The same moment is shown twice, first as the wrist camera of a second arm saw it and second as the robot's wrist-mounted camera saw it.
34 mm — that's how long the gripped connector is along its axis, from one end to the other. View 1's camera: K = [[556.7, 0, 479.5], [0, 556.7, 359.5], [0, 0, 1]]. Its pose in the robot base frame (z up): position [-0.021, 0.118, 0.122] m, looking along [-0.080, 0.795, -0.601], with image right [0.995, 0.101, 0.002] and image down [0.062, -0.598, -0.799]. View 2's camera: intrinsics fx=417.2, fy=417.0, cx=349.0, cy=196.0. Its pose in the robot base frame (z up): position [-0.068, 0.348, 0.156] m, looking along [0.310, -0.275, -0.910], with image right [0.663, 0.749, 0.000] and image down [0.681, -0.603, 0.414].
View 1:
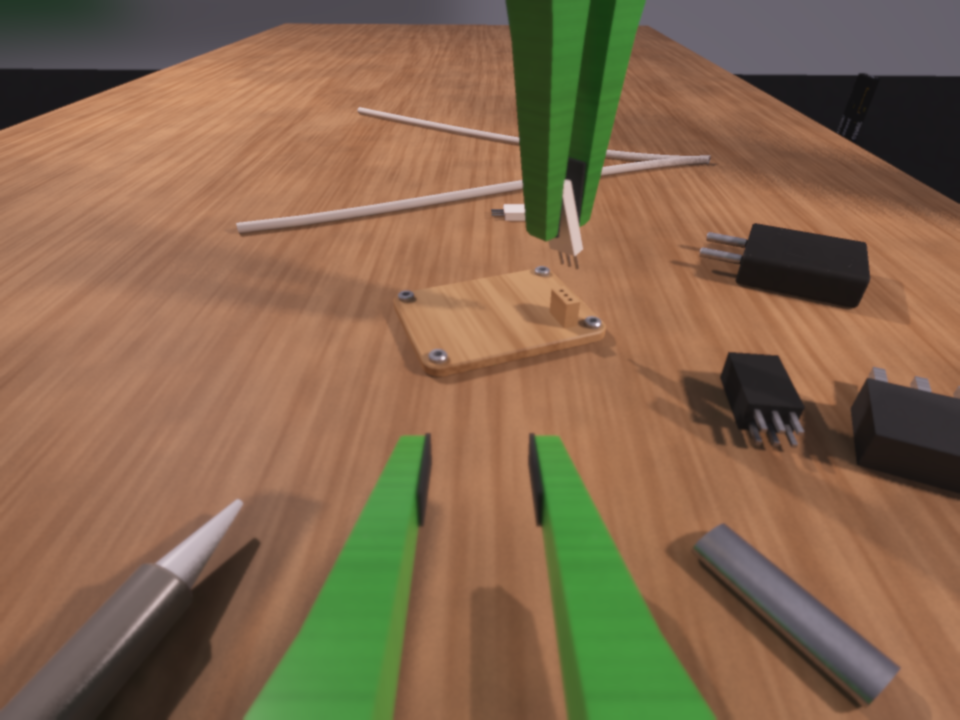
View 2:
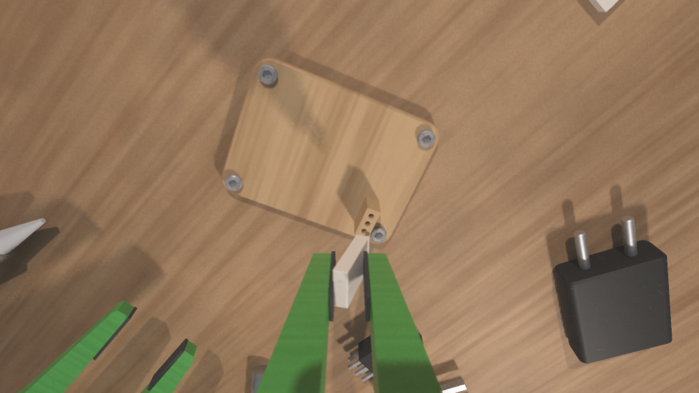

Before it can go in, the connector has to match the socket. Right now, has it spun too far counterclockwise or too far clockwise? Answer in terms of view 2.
counterclockwise

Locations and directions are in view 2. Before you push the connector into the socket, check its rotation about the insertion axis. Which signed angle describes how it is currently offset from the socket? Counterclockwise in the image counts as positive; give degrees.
+22°

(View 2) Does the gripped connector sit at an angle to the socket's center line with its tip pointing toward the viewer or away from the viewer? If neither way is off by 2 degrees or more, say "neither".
Away

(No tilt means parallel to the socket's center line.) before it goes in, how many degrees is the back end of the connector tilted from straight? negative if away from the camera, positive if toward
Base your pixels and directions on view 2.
+8°

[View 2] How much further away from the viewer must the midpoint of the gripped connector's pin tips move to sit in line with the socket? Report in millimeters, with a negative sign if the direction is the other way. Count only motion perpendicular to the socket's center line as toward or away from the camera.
-0.7

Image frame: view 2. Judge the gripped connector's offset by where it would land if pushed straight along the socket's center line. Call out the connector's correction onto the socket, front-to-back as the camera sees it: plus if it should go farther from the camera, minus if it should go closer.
-0.7 mm
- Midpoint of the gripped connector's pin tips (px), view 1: (569, 265)
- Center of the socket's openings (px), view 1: (565, 295)
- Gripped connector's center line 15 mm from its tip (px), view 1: (562, 230)
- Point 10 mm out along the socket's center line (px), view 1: (568, 271)
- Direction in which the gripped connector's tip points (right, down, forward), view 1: [0.27, 0.70, 0.66]
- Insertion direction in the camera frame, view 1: [0.00, 0.80, 0.60]
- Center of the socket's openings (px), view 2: (367, 223)
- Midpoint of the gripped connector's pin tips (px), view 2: (367, 242)
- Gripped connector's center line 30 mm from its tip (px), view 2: (343, 283)
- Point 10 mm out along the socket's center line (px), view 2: (368, 237)
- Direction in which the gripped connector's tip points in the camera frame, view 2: [0.27, -0.30, 0.92]
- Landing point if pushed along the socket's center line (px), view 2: (366, 225)
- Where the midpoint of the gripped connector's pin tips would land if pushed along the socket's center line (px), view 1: (566, 296)

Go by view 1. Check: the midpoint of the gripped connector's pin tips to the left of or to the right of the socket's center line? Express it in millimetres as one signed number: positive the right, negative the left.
0.3
